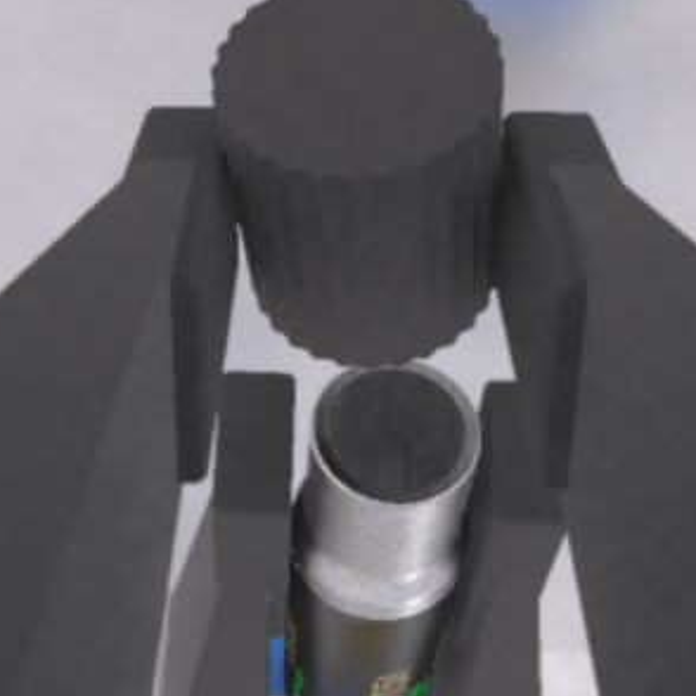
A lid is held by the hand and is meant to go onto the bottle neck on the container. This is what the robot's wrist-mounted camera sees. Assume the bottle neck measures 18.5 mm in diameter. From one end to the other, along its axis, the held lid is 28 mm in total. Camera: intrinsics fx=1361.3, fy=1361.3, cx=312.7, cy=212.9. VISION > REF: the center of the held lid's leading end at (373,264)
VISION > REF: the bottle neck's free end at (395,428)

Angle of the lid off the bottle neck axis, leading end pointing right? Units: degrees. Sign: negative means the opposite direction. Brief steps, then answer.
Leading end at (373,264)
20 mm back along its center line: (361,130)
If it were straight, that would be at (389,130)
The difference has a component of 27.3 px left
At about 11.22 px/mm, that's 27.3 / 11.22 = 2.4 mm
Its back end leans asin(2.4 / 20) = 7° that way, so its leading end points right
Final answer: 7
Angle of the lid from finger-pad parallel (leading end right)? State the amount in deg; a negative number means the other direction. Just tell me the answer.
5
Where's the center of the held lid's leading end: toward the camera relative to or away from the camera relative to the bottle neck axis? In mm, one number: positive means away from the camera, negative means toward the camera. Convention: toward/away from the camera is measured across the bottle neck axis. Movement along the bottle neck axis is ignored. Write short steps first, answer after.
Leading end at (373,264), bottle neck at (395,428)
Gap along the axis ≈ 18.4 mm
Pushed straight on, it lands at (362,362)
Its miss has a component of 60.2 px away from the camera
Scale that way ≈ 7.87 px/mm
Offset = 60.2 / 7.87 = 7.6 mm
Final answer: 7.6
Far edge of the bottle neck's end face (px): (404,356)
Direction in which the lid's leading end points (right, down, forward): [0.09, 0.63, 0.77]
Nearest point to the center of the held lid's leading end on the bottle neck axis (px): (411,333)
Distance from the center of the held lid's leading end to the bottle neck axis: 8.9 mm
